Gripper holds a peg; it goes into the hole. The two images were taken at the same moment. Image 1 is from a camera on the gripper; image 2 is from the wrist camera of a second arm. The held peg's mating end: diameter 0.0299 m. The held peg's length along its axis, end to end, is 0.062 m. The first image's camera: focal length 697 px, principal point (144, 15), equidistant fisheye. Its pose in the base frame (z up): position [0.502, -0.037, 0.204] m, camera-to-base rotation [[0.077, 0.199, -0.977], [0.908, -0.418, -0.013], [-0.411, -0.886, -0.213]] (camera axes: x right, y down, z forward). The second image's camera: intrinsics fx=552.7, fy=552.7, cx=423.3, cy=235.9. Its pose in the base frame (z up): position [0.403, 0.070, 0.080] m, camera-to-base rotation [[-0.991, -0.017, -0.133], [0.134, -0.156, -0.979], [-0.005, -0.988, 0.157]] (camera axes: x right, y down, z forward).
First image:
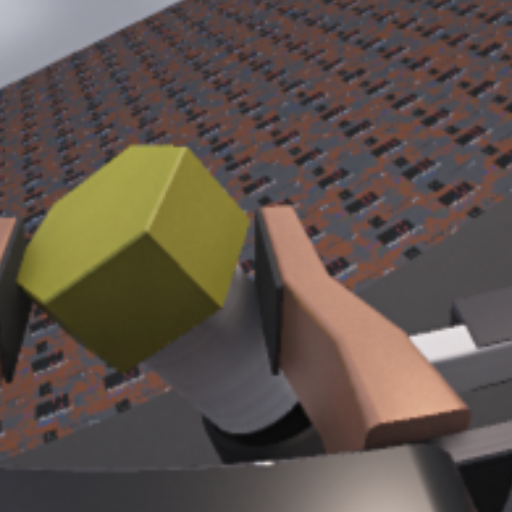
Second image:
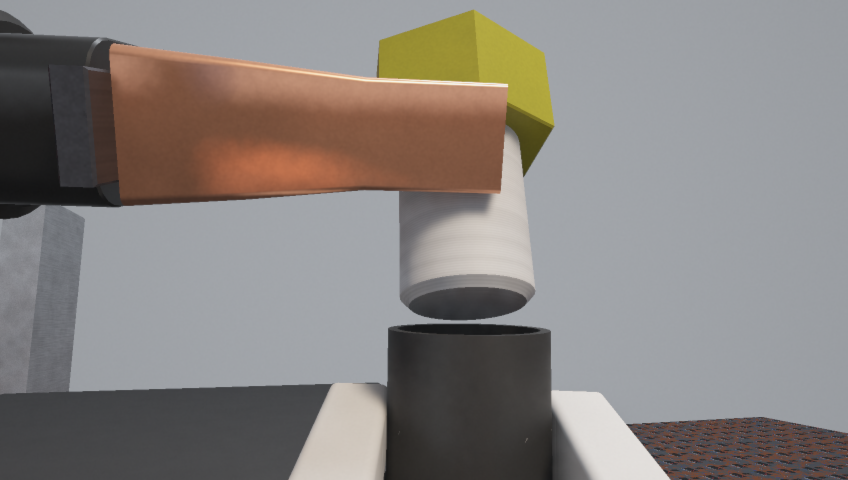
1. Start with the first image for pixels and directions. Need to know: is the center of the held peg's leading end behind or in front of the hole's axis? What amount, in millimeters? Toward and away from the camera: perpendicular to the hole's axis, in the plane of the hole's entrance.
0.2 mm in front

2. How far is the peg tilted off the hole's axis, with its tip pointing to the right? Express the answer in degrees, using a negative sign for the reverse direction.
+18

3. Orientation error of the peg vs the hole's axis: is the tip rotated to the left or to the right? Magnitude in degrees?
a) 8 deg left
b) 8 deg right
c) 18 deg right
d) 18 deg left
c
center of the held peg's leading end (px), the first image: (265, 384)
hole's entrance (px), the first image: (270, 397)
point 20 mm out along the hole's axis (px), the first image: (248, 341)
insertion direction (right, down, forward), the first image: [0.35, 0.91, 0.21]
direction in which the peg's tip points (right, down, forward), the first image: [0.62, 0.76, 0.19]
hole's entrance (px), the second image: (468, 328)
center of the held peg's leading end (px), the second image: (467, 305)
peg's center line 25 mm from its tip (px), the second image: (461, 203)
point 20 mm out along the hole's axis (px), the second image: (468, 237)
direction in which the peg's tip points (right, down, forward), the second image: [0.02, 0.92, -0.40]
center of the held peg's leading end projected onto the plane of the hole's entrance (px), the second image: (467, 328)
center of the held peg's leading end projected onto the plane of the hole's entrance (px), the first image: (270, 398)

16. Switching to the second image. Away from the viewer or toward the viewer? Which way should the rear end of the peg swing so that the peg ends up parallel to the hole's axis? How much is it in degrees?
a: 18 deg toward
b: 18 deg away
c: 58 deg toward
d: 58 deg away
a
